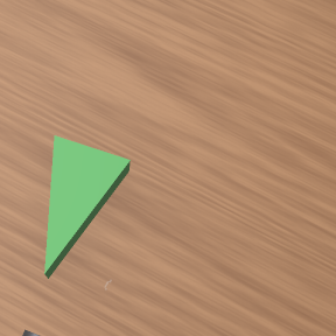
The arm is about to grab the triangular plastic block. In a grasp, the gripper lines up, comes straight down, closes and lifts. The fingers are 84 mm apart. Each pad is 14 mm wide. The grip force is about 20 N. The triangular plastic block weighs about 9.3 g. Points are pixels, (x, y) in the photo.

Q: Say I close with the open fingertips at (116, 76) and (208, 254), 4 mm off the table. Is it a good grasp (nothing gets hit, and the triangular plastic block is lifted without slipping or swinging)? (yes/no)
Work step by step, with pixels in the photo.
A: Way in: clear.
Between the pads: nothing. They close 6 mm to the side of it.
Answer: no
